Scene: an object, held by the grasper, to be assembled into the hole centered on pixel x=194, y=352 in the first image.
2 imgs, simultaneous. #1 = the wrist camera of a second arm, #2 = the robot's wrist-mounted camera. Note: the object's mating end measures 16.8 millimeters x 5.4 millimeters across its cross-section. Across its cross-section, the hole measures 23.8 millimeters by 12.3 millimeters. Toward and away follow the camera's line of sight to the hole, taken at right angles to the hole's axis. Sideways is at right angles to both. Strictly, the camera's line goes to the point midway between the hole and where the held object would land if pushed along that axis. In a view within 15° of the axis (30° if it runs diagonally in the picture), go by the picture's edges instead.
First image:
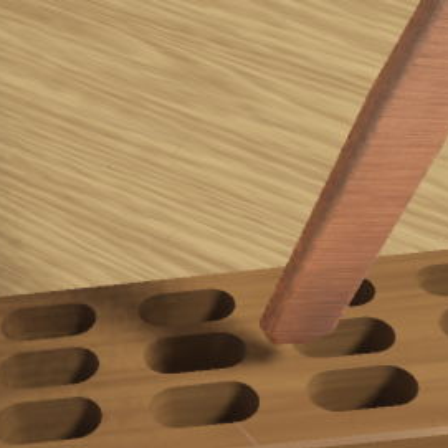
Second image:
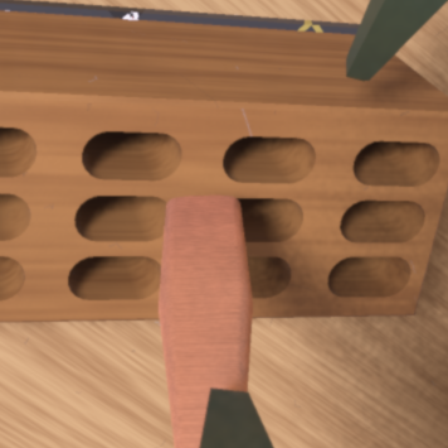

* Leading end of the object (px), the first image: [290, 338]
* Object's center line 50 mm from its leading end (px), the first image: [400, 132]
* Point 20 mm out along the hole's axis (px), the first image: [193, 283]
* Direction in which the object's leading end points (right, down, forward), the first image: [-0.19, 0.60, 0.77]
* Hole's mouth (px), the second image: [258, 220]
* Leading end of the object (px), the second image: [203, 202]
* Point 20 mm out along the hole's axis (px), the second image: [284, 261]
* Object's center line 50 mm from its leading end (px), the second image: [205, 292]
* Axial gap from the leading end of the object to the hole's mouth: 11 mm
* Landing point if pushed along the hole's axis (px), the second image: [190, 180]
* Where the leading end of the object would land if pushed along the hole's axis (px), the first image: [286, 375]

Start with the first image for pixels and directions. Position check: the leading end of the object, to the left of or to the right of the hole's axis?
Right

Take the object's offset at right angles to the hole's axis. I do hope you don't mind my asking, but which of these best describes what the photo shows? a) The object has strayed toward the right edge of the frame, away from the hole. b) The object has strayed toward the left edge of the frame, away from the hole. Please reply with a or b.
a

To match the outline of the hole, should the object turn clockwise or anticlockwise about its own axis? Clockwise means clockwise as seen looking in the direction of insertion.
Clockwise

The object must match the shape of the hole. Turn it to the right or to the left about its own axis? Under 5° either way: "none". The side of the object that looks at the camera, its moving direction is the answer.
Left

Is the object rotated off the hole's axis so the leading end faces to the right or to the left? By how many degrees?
Left, 16°

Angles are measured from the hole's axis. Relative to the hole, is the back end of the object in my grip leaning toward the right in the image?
Yes

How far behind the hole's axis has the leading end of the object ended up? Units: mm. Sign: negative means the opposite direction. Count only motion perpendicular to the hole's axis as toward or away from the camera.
-7

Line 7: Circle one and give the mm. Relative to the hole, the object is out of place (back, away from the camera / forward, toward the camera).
Forward, toward the camera, 7 mm

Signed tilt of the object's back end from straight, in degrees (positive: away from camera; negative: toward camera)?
-4°

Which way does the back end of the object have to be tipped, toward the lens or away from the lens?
Away from the lens

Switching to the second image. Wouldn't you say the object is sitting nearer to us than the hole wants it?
Yes

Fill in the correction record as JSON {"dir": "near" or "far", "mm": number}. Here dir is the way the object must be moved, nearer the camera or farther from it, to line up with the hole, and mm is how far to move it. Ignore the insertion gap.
{"dir": "far", "mm": 20}
